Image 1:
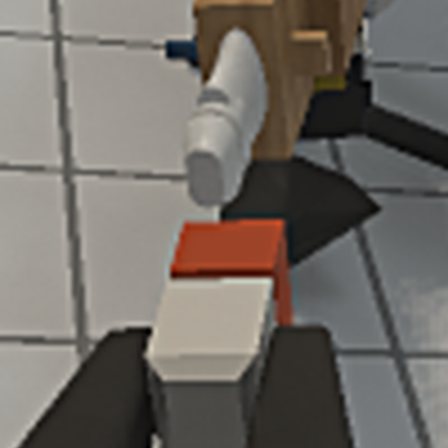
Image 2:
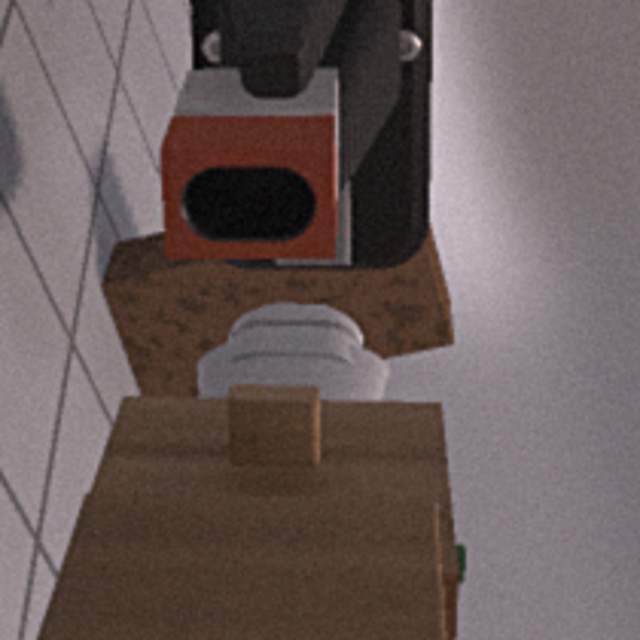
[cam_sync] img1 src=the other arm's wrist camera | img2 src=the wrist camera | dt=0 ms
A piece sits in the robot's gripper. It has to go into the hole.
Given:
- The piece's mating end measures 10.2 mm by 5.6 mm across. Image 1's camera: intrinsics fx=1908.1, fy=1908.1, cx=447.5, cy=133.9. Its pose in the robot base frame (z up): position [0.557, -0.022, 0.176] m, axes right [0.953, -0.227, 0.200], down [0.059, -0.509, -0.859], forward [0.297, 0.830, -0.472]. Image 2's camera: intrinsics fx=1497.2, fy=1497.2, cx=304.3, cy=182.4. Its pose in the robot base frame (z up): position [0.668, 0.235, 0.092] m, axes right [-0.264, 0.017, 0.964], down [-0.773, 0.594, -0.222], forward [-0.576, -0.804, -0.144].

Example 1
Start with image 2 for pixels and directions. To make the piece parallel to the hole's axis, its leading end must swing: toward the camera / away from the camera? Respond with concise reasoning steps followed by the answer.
If it were straight, the piece would be seen about 27° from end-on
It's seen about 24° from end-on
Its back end leans 27 - 24 = 3° toward the camera, so its leading end points away from the camera
So: Toward

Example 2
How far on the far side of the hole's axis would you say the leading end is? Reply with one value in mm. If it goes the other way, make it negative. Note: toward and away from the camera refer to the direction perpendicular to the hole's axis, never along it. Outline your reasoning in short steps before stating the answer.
Image 2: leading end at (297, 327), hole at (248, 204)
Image 1: leading end at (204, 178), hole at (240, 282)
Let g be the gap along the axis, d the offset away from image 2's camera, and s the offset to the right in image 2
s ≈ 5.3 mm
In image 2 it looks 8.6 mm out along the axis: 0.39 g + 0.92 d - 0.05 s = 8.6
In image 1 it looks 9.8 mm out along the axis: 0.57 g - 0.34 d + 0.75 s = 9.8
Solving: g = 12.7 mm, d = 4.2 mm
So: 4.2

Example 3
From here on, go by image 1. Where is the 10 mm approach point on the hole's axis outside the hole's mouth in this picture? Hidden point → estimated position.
(252, 229)

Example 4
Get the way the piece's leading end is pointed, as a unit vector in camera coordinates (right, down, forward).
[-0.09, 0.49, -0.87]

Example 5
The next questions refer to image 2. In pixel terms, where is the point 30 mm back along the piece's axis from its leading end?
(273, 535)

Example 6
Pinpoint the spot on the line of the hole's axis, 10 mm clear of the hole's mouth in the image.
(239, 254)

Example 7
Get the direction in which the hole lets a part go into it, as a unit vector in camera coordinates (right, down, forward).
[0.04, -0.37, 0.93]

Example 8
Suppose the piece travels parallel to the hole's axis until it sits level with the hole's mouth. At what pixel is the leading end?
(303, 258)

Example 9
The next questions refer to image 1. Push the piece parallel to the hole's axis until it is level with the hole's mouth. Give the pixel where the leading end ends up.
(186, 244)

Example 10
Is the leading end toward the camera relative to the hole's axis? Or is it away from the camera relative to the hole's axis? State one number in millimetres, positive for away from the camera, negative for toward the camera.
-2.9
